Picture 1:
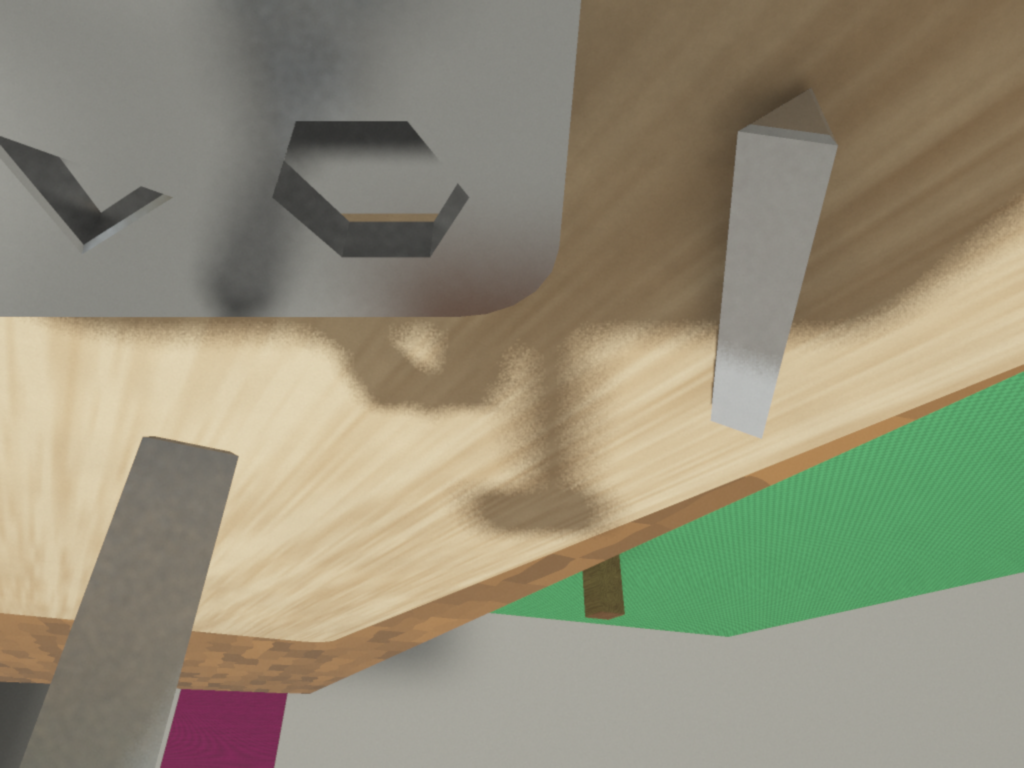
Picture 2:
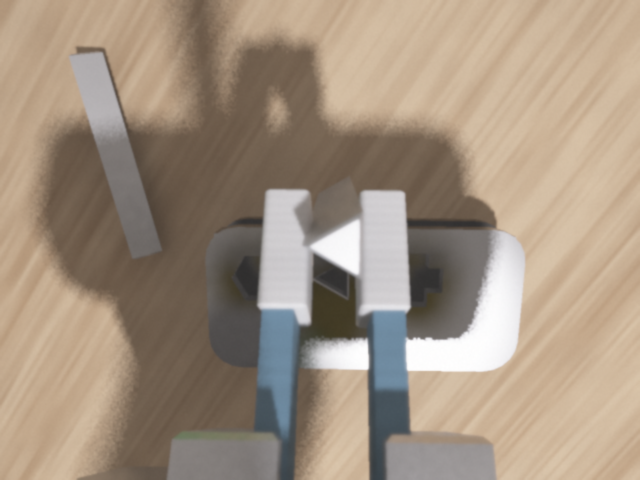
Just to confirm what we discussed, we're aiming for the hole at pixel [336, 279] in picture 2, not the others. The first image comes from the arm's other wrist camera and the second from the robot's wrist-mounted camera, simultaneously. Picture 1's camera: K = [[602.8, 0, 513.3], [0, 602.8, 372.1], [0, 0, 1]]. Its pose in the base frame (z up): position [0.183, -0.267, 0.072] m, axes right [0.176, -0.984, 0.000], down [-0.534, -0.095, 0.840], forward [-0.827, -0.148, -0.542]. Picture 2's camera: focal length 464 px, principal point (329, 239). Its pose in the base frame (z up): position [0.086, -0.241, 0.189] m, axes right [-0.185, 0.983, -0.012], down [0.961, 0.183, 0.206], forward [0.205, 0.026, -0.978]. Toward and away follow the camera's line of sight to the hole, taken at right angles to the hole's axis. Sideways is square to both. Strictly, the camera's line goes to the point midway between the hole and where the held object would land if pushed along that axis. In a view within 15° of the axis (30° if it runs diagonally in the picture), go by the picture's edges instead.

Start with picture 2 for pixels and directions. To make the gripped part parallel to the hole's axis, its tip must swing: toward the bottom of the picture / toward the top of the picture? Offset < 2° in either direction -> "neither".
neither
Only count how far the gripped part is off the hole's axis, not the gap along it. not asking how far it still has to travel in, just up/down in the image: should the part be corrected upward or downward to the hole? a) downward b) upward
a
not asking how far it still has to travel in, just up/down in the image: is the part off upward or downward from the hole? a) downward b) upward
b
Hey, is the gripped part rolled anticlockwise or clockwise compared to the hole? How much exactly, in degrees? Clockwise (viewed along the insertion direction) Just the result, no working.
0.0°
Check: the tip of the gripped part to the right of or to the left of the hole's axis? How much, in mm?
Right, 1 mm
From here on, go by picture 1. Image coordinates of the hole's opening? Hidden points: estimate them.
(79, 197)
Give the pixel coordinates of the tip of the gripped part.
(191, 451)
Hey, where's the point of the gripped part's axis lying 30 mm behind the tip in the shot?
(110, 704)
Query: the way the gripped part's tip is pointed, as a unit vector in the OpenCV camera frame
[0.00, -0.84, 0.54]
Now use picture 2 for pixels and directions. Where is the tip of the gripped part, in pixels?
(338, 193)
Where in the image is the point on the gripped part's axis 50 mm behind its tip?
(340, 217)
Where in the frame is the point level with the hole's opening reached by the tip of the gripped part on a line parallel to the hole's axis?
(338, 189)
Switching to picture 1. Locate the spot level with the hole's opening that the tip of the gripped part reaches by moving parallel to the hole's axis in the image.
(214, 376)
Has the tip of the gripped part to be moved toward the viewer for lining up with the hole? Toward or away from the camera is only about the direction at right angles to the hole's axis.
Yes
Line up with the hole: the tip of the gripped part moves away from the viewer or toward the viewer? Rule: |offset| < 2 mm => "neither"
Toward
